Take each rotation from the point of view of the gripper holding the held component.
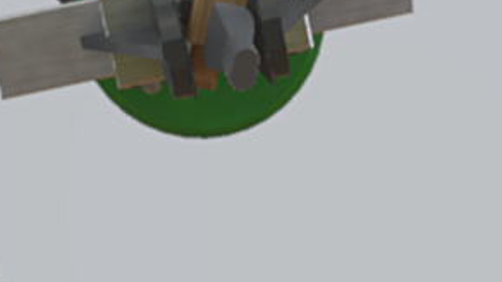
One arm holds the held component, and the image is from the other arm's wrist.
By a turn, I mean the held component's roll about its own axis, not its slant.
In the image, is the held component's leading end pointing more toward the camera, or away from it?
Toward
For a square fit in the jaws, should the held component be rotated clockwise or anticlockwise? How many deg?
Clockwise, 23°
